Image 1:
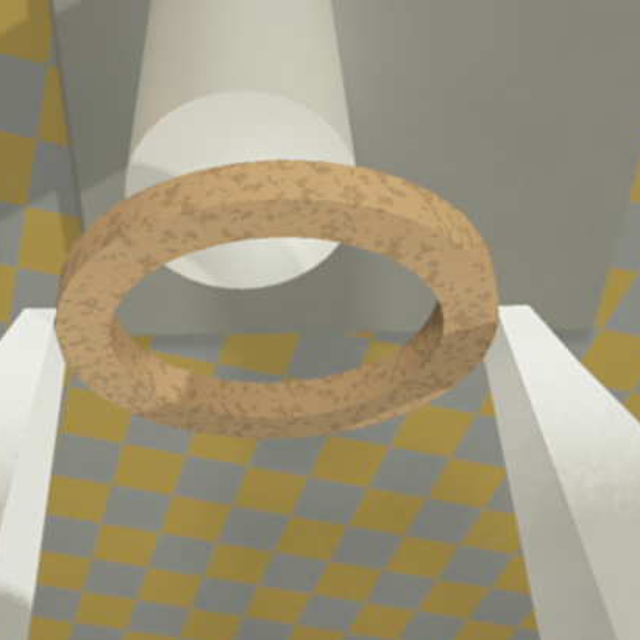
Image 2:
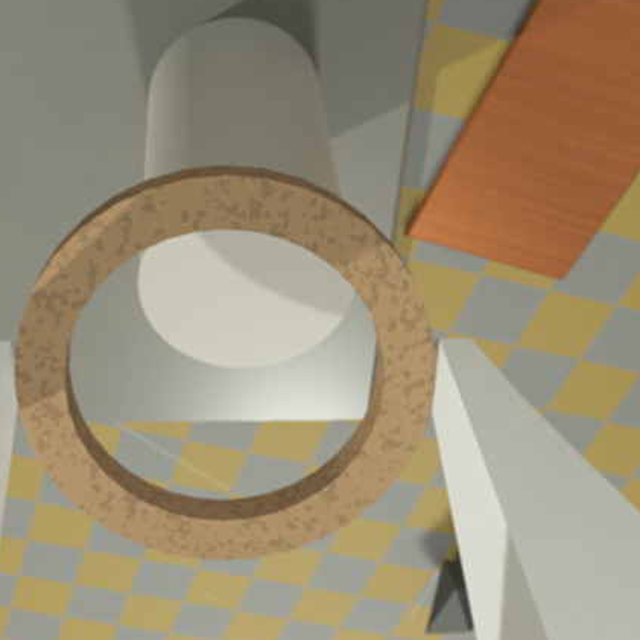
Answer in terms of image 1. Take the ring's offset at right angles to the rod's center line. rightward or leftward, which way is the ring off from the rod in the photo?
rightward
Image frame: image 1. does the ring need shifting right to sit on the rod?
no
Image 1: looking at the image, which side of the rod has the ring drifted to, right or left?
right
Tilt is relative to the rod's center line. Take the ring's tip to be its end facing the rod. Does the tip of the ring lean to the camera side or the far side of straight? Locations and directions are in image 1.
It leans to the camera side, by 17°.
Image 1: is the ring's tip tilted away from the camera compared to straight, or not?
no
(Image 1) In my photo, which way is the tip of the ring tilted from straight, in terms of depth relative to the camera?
Toward the camera
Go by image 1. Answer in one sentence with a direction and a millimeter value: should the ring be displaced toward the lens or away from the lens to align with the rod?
It should be displaced 1.5 mm toward the lens.
